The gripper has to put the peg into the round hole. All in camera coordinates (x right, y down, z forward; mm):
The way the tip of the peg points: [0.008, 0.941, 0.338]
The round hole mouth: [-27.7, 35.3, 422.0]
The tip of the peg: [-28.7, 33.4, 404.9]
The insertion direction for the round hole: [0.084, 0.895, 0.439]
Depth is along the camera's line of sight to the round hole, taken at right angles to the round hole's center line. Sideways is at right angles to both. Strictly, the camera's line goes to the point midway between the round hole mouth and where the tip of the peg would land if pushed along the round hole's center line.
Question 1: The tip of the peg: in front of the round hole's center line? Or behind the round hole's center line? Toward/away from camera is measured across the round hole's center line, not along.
in front
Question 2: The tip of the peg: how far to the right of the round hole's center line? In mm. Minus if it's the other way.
-2.1
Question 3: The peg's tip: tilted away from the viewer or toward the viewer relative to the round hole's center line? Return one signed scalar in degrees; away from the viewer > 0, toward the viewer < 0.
-6
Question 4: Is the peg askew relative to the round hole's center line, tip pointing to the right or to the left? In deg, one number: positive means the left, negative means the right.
5
